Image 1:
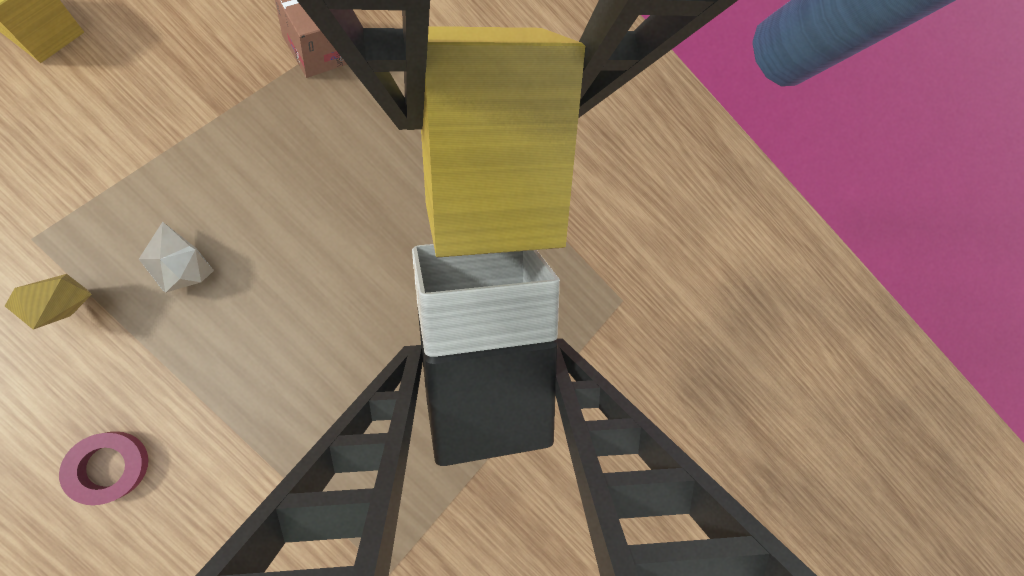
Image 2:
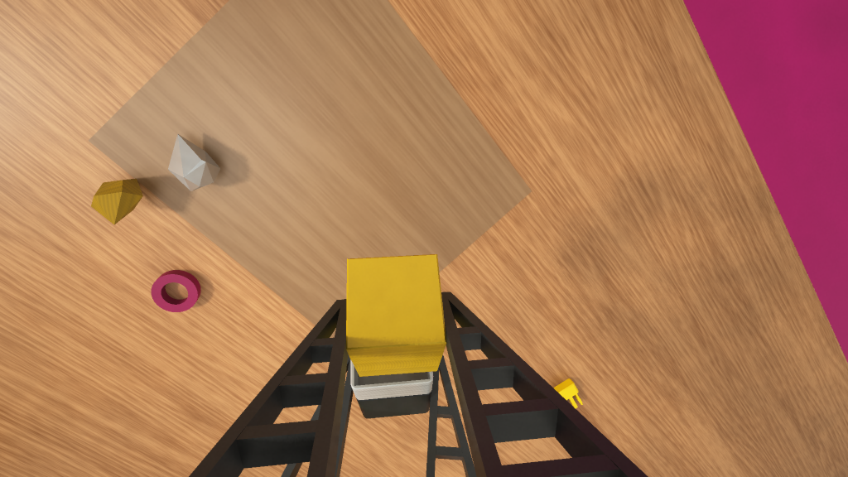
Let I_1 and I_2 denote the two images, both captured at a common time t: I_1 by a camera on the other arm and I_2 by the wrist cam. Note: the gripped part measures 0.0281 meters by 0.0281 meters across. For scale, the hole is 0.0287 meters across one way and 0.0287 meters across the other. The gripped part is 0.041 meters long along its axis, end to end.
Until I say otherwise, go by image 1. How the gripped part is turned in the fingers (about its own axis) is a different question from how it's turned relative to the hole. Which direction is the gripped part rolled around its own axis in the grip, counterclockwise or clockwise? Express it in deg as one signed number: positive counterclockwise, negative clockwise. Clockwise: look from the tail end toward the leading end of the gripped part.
-1

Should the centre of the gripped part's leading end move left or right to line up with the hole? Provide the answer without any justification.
left

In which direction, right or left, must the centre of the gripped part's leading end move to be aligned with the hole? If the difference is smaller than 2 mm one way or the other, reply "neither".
left

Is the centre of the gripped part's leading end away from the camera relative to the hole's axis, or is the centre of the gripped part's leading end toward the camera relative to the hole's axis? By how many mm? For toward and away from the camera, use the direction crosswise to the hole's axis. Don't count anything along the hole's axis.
1 mm away

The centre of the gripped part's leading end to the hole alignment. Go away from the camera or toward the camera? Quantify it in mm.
1 mm toward

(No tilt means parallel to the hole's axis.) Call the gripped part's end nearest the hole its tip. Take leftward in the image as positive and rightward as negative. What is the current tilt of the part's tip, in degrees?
2°

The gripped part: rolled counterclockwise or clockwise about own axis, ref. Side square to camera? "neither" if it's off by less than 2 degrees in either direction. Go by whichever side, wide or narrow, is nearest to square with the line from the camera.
counterclockwise

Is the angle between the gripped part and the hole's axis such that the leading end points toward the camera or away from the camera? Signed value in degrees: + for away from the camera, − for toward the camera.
7

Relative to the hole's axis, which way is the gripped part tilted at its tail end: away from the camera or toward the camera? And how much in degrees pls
7 degrees toward
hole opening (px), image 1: [480, 261]
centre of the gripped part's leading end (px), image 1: [490, 225]
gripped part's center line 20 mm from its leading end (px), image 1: [491, 140]
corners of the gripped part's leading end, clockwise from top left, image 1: [427, 206], [532, 200], [562, 247], [438, 257]
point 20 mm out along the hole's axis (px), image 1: [477, 178]
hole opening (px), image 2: [390, 345]
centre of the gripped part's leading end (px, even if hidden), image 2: [396, 336]
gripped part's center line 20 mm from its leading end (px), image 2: [395, 319]
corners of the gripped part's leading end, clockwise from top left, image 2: [360, 304], [429, 300], [435, 370], [360, 375]
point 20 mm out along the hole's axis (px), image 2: [388, 324]
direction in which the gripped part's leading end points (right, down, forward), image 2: [-0.04, 0.48, 0.88]
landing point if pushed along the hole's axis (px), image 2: [397, 344]
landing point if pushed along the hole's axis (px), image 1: [491, 260]
